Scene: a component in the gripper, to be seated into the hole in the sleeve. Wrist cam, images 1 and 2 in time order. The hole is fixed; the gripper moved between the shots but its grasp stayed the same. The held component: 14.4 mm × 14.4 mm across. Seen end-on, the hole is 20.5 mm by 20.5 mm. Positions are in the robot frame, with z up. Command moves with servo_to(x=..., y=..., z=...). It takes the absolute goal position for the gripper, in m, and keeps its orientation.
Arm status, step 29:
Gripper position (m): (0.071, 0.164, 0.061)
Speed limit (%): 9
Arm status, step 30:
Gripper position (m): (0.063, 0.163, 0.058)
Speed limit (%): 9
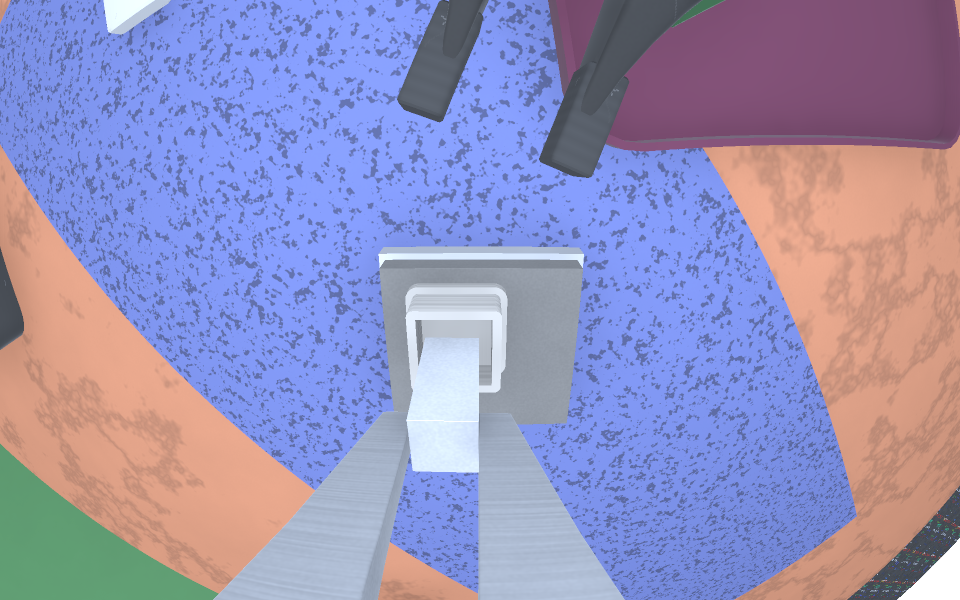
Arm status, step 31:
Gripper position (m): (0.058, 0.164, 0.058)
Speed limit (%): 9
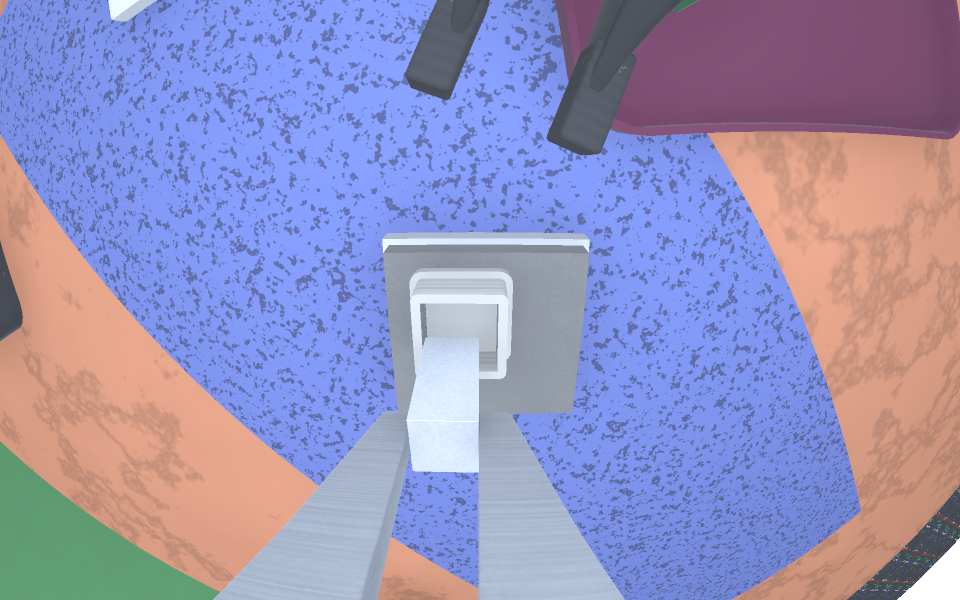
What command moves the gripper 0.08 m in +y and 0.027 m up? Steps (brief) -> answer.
Now at (0.058, 0.164, 0.058)
Move by (0.000, 0.080, 0.027)
x: 0.058 + 0.000 = 0.058
y: 0.164 + 0.080 = 0.244
z: 0.058 + 0.027 = 0.085
Answer: servo_to(x=0.058, y=0.244, z=0.085)
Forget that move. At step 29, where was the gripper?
(0.071, 0.164, 0.061)
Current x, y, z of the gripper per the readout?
(0.058, 0.164, 0.058)
